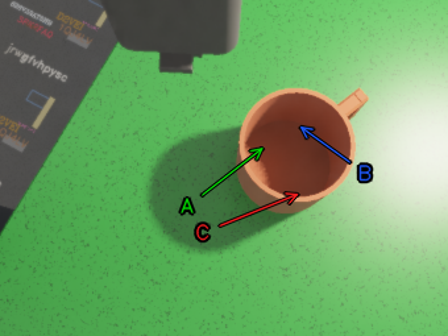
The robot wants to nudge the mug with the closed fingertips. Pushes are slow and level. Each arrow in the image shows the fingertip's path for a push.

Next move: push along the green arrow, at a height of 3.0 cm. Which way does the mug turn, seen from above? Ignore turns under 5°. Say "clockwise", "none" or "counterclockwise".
clockwise
